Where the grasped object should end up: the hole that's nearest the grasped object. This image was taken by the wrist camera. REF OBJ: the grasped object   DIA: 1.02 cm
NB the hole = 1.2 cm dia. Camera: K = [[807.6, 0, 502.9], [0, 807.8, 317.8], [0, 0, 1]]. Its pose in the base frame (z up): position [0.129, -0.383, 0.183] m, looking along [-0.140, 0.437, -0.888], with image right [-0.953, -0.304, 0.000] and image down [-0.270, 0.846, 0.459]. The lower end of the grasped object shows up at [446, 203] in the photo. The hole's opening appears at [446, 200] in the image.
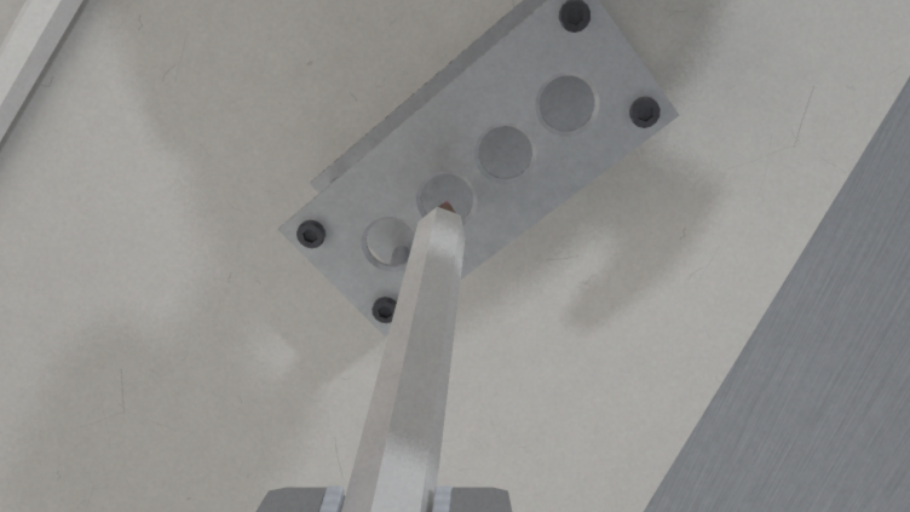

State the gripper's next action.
It's lined up and straight, so guide it straight in.
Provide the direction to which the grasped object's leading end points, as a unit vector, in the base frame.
[0.00, 0.00, -1.00]
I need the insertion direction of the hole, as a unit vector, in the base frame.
[0.00, 0.00, -1.00]
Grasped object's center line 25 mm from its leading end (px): [439, 245]
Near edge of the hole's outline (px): [451, 175]
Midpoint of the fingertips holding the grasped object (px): [391, 500]
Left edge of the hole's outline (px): [420, 195]
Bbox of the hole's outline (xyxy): [420, 175, 473, 225]
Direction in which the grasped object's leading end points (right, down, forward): [0.00, -0.46, 0.89]
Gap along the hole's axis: 1.1 mm
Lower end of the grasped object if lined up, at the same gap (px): [446, 202]
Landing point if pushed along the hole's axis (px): [447, 201]
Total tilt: 0°
